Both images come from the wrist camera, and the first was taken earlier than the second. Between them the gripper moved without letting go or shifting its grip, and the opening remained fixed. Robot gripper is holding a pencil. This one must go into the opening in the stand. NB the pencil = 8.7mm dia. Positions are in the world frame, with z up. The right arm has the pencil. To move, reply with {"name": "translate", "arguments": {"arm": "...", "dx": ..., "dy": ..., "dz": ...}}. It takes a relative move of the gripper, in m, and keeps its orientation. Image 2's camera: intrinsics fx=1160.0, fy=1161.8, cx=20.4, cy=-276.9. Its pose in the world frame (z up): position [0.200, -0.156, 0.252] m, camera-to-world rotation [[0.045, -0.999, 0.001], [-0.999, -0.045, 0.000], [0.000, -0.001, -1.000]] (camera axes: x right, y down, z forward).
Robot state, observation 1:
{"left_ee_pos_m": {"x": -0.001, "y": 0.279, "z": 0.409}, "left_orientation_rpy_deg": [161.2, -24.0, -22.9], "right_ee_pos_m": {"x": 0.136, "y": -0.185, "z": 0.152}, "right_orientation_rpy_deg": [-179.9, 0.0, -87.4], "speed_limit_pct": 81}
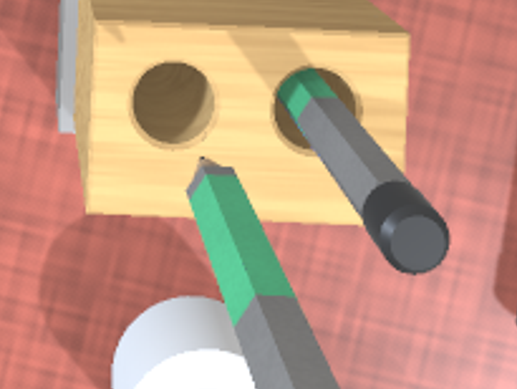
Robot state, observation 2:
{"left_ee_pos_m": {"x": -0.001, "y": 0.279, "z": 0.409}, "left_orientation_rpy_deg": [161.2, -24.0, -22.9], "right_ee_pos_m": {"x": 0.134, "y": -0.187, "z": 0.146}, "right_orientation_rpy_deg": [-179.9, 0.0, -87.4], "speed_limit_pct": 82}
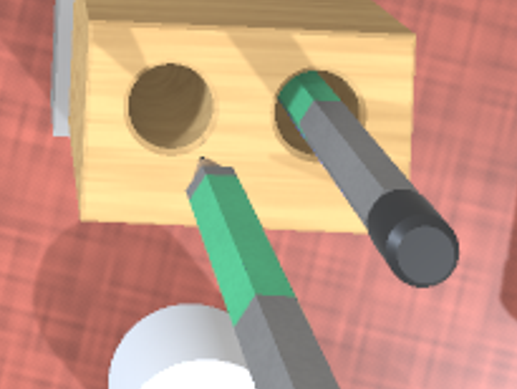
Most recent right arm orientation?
[-179.9, 0.0, -87.4]
